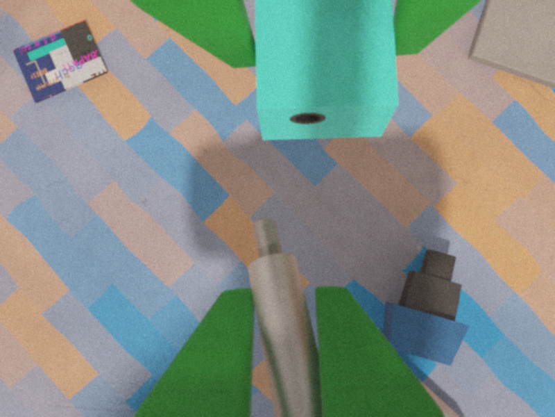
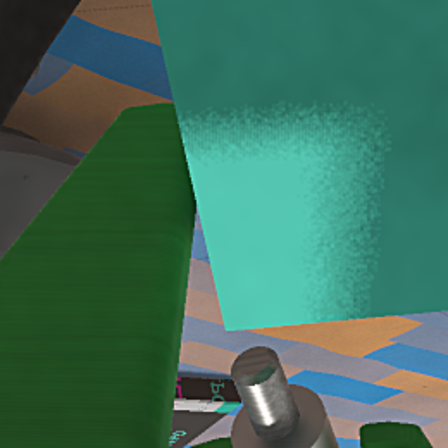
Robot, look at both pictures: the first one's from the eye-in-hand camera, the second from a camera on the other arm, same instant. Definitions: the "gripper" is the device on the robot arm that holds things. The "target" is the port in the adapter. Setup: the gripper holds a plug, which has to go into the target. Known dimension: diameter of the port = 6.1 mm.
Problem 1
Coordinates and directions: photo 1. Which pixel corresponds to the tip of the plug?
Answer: (263, 221)
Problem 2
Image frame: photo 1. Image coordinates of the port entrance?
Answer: (307, 118)
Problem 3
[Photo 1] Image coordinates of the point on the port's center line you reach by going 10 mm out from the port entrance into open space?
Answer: (308, 158)
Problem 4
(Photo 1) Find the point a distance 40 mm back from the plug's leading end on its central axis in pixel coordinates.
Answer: (299, 396)
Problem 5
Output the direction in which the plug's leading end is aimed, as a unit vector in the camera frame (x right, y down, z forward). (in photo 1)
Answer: [-0.19, -0.87, 0.45]
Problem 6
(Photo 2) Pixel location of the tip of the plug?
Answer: (252, 361)
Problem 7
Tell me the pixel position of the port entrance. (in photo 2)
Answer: (344, 245)
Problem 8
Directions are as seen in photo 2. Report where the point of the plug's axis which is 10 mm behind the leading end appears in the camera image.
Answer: (275, 418)
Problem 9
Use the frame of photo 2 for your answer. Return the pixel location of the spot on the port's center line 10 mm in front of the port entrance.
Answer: (347, 291)
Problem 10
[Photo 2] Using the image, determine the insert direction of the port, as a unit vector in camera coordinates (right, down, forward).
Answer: [0.00, -0.65, -0.76]
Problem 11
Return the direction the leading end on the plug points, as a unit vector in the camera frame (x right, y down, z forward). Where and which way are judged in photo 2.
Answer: [-0.20, -0.83, -0.53]
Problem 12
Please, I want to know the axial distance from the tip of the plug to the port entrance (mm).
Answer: 24.6 mm
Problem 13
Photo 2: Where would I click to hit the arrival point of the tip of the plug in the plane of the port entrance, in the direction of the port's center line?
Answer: (231, 256)
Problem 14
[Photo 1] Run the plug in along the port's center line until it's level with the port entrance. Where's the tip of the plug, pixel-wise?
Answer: (261, 119)
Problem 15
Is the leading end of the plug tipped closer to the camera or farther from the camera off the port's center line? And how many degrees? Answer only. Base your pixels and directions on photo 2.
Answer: Farther, 19°
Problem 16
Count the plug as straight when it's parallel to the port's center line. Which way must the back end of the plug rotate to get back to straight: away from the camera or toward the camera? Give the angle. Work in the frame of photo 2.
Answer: Away from the camera, 19°
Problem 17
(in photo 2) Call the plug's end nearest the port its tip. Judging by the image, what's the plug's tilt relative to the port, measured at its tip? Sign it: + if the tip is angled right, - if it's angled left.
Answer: -9°
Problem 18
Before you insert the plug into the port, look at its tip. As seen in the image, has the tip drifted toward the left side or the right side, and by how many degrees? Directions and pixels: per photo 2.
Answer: The left side, 9 degrees
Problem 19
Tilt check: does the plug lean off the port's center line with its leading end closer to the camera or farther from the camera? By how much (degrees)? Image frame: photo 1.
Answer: Farther, 18°
